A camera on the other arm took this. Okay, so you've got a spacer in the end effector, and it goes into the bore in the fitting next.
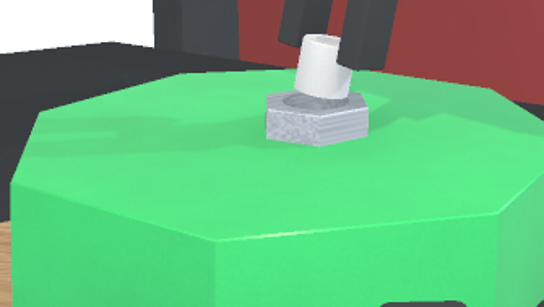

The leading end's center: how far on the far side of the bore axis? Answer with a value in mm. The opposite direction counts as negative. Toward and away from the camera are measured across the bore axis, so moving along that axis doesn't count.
1
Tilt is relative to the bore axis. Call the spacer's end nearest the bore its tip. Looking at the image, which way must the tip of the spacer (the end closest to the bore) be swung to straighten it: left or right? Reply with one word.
right
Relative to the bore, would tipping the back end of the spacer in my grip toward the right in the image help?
No
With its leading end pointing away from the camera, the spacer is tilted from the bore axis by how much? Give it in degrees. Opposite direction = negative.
0
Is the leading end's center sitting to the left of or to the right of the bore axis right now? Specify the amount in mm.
1 mm right
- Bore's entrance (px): (316, 100)
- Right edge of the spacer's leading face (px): (347, 95)
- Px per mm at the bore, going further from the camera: 0.9
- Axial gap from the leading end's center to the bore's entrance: 3 mm
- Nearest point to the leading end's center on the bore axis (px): (316, 91)
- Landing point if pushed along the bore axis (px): (320, 99)
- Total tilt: 10°
